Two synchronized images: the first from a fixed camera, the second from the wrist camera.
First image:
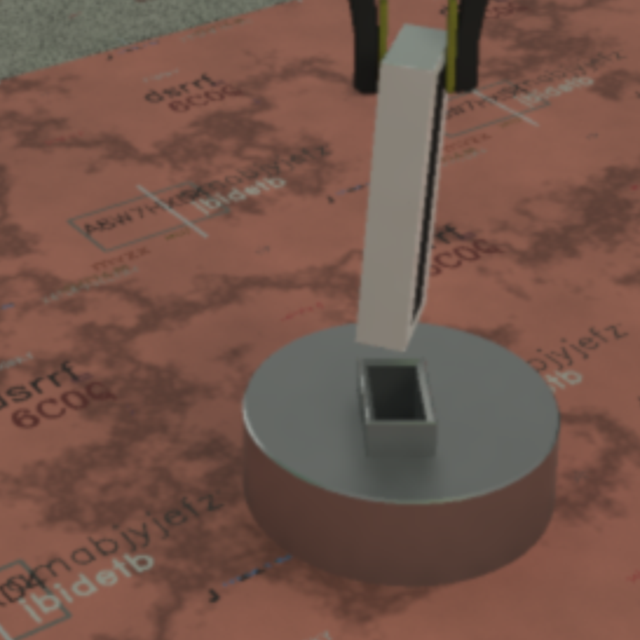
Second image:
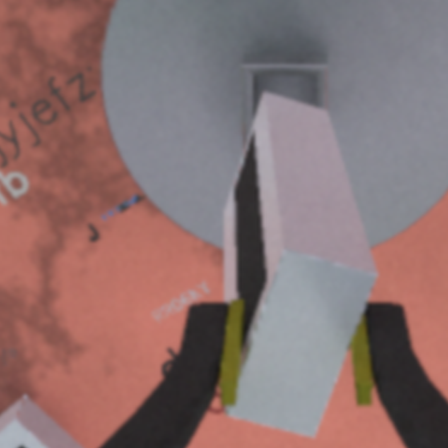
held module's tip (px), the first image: [391, 322]
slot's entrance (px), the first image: [396, 388]
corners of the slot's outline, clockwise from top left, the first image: [366, 361], [416, 361], [427, 417], [375, 418]
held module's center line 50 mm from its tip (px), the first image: [404, 186]
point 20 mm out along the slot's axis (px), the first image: [398, 336]
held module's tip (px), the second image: [274, 161]
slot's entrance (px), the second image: [285, 136]
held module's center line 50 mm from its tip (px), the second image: [285, 238]
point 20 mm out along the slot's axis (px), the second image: [284, 160]
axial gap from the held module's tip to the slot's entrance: 24.6 mm
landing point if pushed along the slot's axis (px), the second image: [276, 132]
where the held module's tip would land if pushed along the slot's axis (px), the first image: [389, 386]

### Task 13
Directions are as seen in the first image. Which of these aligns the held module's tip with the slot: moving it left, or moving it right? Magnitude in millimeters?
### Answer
right, 2.4 mm

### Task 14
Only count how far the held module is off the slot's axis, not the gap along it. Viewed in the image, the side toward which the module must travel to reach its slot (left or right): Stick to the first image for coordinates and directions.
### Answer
Right

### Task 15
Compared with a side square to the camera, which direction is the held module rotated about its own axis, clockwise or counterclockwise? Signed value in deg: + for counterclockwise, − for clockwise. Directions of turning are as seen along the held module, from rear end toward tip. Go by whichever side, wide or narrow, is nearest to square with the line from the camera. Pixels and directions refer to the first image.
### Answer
-10

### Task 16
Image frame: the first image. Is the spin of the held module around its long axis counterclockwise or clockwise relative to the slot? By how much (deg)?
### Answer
clockwise, 18°

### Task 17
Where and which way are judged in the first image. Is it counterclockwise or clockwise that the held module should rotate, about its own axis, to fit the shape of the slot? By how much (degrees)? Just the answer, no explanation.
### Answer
counterclockwise, 18°

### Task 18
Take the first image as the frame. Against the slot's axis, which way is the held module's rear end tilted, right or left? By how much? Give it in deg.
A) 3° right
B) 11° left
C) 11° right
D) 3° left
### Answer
A

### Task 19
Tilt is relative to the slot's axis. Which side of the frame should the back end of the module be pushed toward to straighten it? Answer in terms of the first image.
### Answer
Left

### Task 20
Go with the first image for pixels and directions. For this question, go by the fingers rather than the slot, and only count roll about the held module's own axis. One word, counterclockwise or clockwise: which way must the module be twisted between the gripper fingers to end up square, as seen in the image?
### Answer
counterclockwise

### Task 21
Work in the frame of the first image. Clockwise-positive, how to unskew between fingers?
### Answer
-18°
